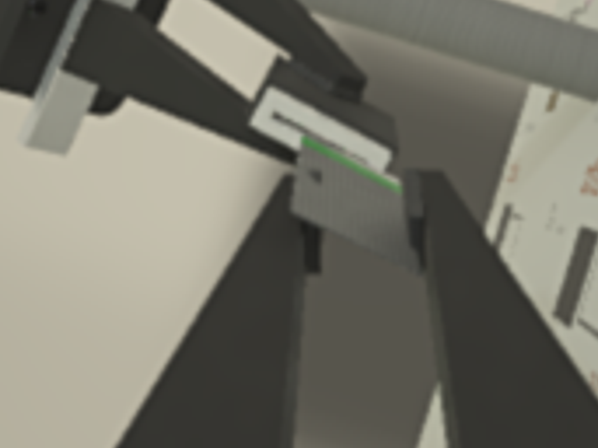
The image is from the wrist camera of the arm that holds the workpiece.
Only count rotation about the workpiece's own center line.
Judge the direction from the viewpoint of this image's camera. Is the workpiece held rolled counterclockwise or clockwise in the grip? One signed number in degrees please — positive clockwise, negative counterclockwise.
30

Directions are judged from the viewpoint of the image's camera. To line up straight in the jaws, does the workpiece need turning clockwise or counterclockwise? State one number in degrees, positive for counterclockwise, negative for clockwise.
30

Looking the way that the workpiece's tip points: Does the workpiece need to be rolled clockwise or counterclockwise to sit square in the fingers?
counterclockwise
